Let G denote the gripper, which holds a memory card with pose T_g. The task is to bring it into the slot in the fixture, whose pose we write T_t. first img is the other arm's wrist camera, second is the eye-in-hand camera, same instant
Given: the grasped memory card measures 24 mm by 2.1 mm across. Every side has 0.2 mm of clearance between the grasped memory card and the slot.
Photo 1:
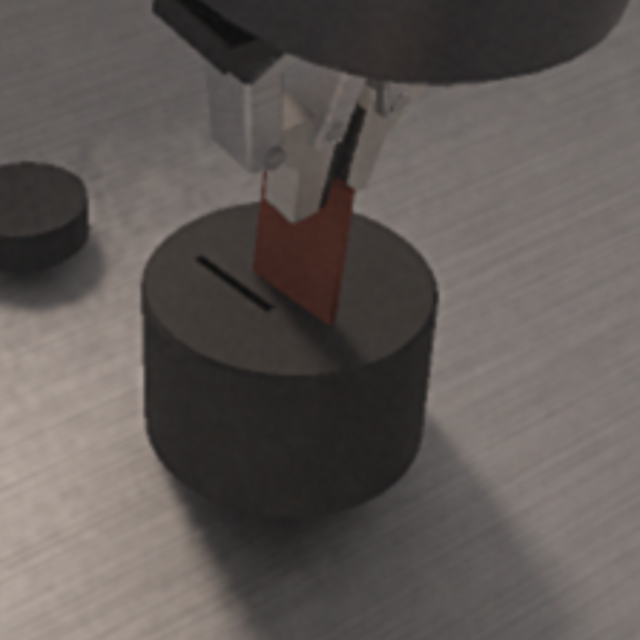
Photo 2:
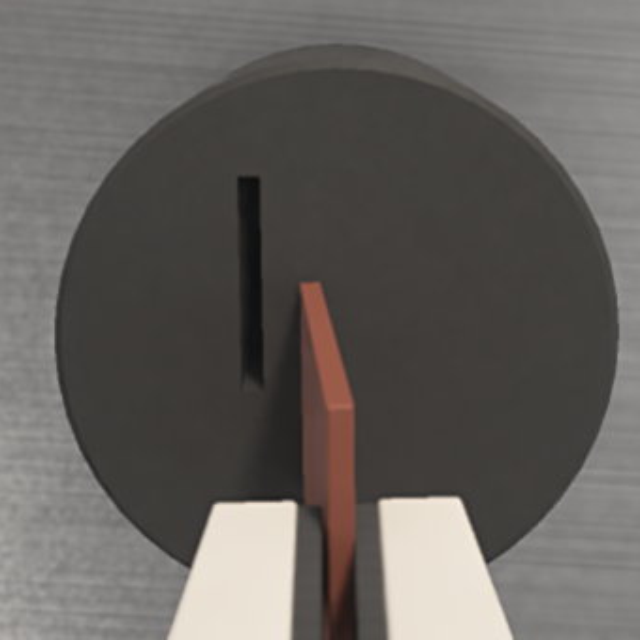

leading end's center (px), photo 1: (293, 296)
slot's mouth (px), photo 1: (233, 282)
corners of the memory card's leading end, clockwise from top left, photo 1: (252, 271), (259, 268), (335, 322), (328, 325)
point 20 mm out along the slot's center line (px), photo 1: (234, 206)
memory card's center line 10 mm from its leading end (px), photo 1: (298, 256)
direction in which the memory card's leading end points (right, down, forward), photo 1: [-0.05, 0.86, 0.51]
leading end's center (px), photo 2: (311, 386)
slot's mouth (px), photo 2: (250, 284)
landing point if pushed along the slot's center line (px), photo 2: (311, 386)
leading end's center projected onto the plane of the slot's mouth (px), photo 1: (293, 297)

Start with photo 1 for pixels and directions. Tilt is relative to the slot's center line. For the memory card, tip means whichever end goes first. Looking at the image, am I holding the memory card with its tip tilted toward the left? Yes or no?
Yes

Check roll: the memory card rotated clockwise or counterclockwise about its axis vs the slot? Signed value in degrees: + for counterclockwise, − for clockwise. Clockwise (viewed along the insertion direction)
0.0

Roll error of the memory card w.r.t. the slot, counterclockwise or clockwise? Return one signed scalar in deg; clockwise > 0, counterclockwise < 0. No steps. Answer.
0.0

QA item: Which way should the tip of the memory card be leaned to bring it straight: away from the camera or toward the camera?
The tip should be leaned 3.7° away from the camera.

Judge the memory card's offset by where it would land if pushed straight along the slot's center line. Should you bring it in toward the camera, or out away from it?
Out away from it

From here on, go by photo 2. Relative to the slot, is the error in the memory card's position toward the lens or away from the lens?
Away from the lens

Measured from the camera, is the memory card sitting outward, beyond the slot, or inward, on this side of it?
Outward
